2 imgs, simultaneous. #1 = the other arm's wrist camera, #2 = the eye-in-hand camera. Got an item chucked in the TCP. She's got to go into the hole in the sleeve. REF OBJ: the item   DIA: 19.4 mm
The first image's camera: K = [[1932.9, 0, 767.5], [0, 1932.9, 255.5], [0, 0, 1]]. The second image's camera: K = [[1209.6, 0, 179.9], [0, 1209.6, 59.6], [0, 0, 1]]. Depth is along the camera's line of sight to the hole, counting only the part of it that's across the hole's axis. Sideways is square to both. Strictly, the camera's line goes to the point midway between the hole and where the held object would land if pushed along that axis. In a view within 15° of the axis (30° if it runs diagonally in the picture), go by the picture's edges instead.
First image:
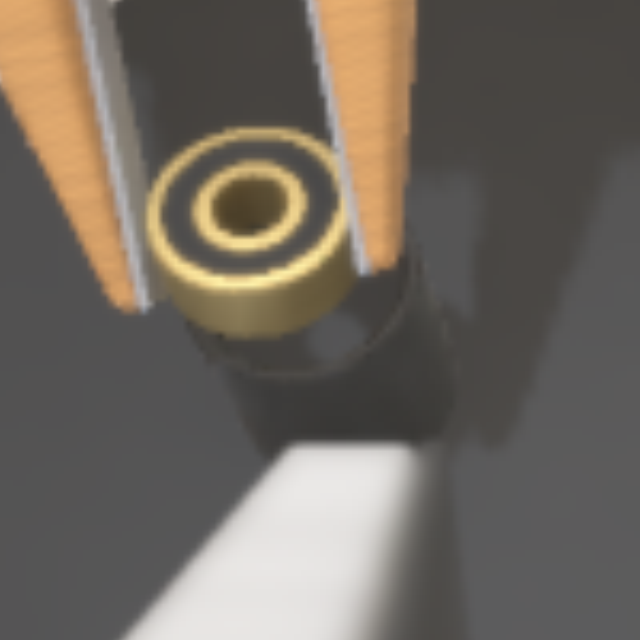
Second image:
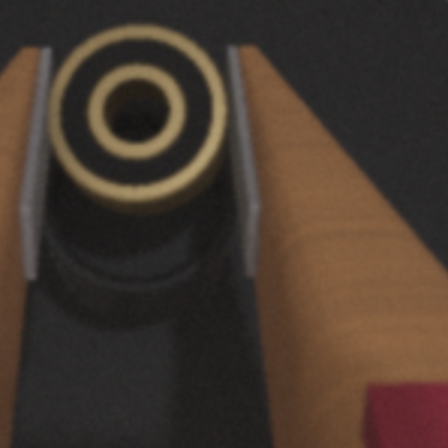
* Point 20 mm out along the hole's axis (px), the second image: [131, 144]
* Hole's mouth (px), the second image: [136, 191]
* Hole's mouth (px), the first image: [300, 277]
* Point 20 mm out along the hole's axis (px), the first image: [253, 168]

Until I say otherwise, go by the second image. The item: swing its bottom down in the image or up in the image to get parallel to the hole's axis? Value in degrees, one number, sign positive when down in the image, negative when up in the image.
3

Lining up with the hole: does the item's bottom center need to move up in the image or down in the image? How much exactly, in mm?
Down, 4.2 mm

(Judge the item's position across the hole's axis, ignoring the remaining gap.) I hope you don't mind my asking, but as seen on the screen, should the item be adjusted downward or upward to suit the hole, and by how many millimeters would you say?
Downward, 4.2 mm
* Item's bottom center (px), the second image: [143, 128]
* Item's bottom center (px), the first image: [264, 253]
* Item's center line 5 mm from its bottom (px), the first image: [255, 223]
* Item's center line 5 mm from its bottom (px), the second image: [139, 117]
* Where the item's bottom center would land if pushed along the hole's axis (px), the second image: [145, 156]

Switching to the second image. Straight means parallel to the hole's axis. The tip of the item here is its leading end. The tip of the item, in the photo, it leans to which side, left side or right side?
right

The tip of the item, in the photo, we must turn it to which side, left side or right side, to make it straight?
left
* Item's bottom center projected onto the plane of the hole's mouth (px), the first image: [291, 313]

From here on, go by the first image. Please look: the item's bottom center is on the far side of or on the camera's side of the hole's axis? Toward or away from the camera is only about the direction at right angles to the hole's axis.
Camera's side

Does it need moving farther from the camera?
Yes.
